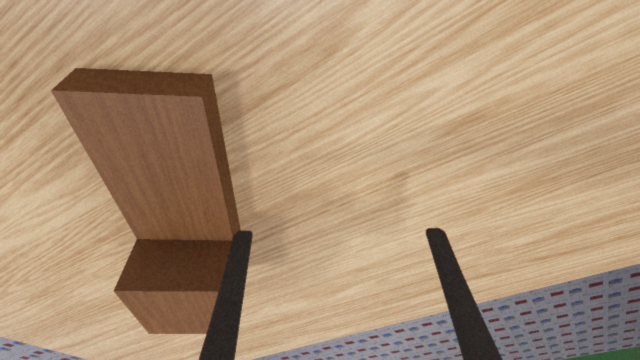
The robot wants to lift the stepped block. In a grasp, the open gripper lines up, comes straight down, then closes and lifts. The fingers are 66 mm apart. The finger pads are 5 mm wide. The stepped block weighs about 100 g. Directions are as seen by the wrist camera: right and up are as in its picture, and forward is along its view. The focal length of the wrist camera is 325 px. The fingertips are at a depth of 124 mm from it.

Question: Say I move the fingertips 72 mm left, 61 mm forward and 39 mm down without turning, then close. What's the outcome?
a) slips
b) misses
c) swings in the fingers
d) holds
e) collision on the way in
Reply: d
